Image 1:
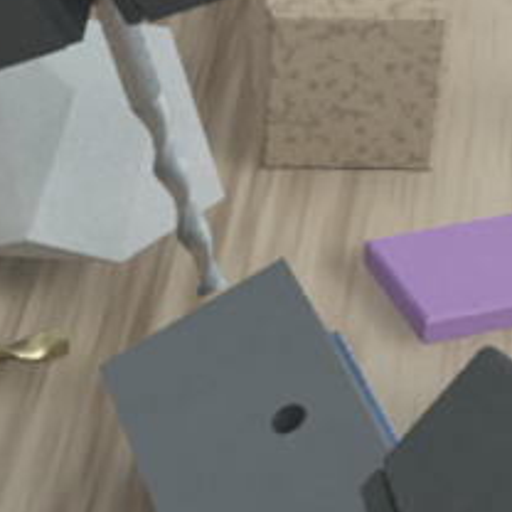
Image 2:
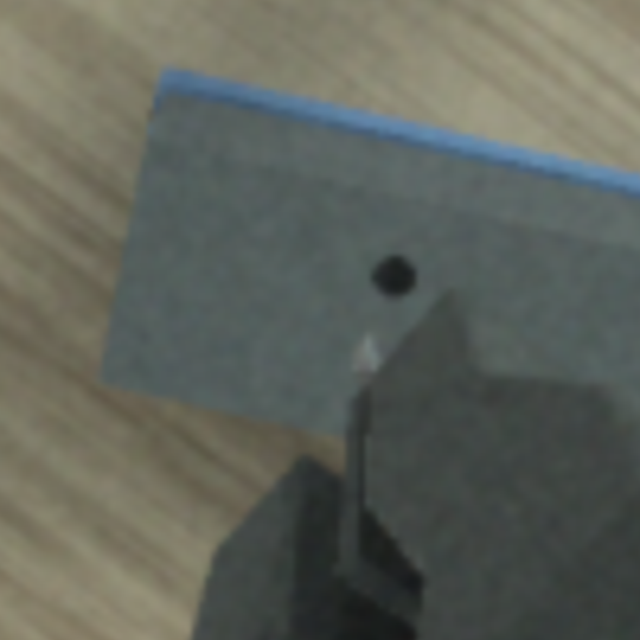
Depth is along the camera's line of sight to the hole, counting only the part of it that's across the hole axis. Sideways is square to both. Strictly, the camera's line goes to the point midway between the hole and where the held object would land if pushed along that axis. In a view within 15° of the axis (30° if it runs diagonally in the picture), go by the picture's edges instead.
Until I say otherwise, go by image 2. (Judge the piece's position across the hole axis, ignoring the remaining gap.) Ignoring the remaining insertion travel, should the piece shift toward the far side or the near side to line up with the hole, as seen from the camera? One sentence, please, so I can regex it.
It should shift toward the far side.

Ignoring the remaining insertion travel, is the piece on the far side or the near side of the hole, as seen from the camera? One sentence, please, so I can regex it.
It is on the near side.

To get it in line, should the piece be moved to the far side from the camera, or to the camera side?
To the far side from the camera, 1.1 mm.

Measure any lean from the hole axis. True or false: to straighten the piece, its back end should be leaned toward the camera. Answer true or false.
false

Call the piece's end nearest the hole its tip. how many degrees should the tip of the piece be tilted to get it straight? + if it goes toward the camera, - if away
+9°

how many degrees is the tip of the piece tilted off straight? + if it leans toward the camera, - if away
-9°

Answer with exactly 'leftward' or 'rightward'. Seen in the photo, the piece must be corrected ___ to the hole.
rightward

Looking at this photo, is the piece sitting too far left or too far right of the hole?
It's sitting too far left.

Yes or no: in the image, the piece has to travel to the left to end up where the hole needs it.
No
